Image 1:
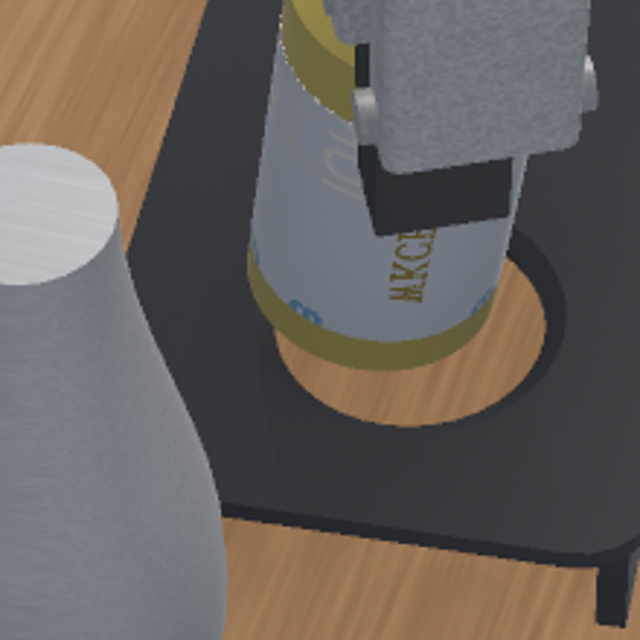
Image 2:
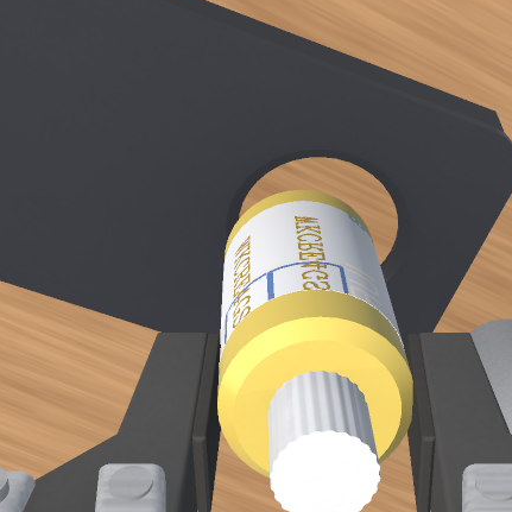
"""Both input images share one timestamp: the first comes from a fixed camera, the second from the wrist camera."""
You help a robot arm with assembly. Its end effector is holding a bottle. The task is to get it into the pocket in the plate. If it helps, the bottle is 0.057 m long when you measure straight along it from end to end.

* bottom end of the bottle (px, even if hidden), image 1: [370, 283]
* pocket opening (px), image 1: [409, 313]
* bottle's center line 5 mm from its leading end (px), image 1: [375, 251]
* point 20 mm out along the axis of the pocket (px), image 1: [407, 174]
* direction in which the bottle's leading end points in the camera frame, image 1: [-0.10, 0.61, 0.79]
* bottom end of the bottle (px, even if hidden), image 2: [299, 254]
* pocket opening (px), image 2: [318, 232]
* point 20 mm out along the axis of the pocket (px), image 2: [318, 302]
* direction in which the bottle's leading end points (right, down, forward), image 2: [-0.06, -0.34, 0.94]
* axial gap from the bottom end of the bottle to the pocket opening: 1.6 mm
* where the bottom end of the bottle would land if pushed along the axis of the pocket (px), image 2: [299, 249]
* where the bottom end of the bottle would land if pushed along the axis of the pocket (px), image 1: [370, 294]

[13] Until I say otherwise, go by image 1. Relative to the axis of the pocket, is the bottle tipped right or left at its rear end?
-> right

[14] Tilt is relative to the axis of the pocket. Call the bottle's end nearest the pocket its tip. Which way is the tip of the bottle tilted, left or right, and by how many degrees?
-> Left, 8 degrees

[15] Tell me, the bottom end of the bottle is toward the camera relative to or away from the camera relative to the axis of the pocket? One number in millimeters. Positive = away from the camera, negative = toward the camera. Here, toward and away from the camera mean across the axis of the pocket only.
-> 2.5

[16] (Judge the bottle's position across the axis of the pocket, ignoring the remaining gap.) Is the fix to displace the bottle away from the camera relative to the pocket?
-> No

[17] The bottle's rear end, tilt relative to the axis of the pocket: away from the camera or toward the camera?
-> toward
